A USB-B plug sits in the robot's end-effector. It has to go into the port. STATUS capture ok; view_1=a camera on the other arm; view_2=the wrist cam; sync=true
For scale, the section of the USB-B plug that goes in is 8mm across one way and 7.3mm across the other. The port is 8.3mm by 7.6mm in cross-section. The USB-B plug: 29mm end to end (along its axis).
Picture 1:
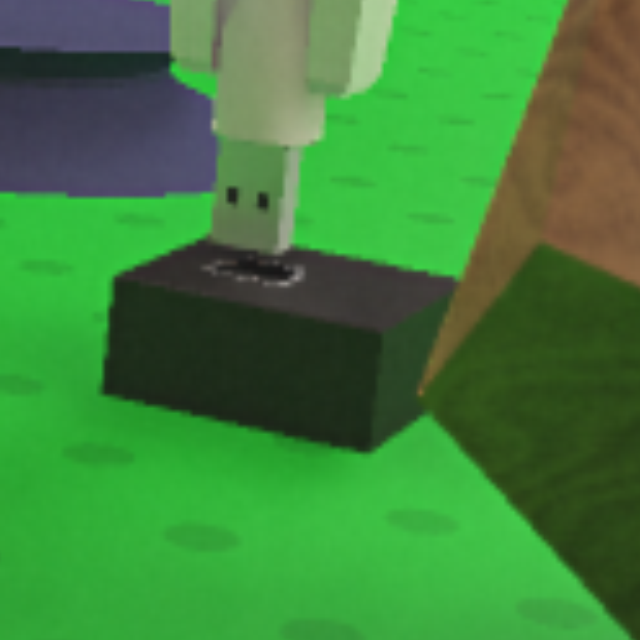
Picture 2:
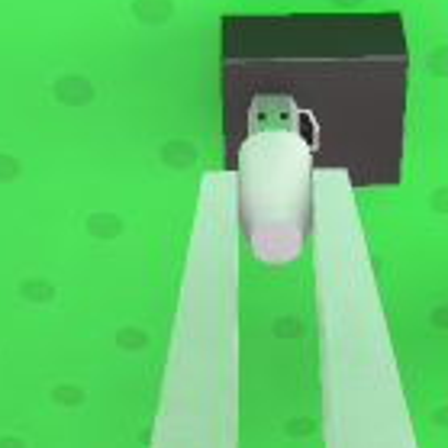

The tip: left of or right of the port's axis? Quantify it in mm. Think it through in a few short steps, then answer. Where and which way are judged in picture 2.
Tip at (273, 111), port at (289, 130)
Gap along the axis ≈ 1.5 mm
Pushed straight in, it lands at (272, 105)
Its miss has a component of 15.8 px left
Scale that way ≈ 6.01 px/mm
Offset = 15.8 / 6.01 = 2.6 mm
Final answer: Left, 2.6 mm

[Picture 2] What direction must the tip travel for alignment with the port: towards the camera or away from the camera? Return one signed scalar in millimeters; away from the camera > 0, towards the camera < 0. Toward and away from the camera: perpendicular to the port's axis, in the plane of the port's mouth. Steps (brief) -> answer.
Picture 2: tip at (273, 111), port at (289, 130)
Picture 1: tip at (255, 244), port at (258, 270)
Let g be the gap along the axis, d the offset away from picture 2's camera, and s the offset to the right in picture 2
s ≈ -2.6 mm
In picture 2 it looks -3.2 mm out along the axis: 0.64 g + 0.77 d + 0.01 s = -3.2
In picture 1 it looks 2.9 mm out along the axis: 0.97 g - 0.22 d - 0.08 s = 2.9
Solving: g = 1.5 mm, d = -5.4 mm
Final answer: 5.4
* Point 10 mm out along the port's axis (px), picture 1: (268, 180)
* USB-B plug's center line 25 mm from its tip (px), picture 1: (279, 19)
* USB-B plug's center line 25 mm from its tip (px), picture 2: (276, 220)
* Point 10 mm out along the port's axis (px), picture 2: (291, 170)
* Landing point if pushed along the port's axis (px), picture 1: (253, 257)

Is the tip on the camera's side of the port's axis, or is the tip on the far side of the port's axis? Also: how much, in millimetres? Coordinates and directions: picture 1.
Far side, 6.0 mm

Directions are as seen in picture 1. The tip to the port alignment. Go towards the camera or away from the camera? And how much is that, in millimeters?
Towards, 6.0 mm
